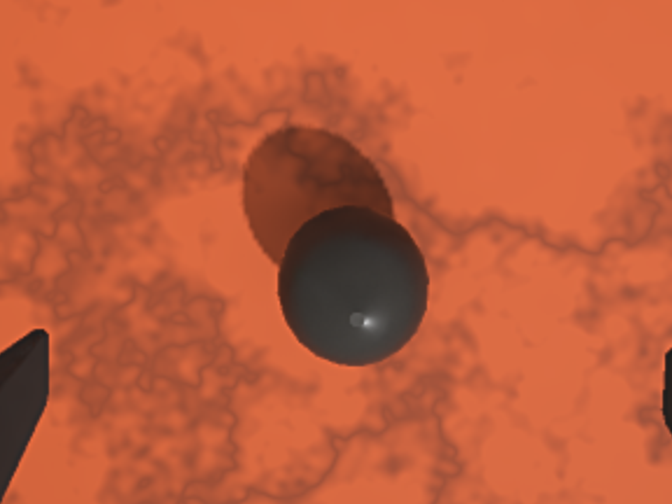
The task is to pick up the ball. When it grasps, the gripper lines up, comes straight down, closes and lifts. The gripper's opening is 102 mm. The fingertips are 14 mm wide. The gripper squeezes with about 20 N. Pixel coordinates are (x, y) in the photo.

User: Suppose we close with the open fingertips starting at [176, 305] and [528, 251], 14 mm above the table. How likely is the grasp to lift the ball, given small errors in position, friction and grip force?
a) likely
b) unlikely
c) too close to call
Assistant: a
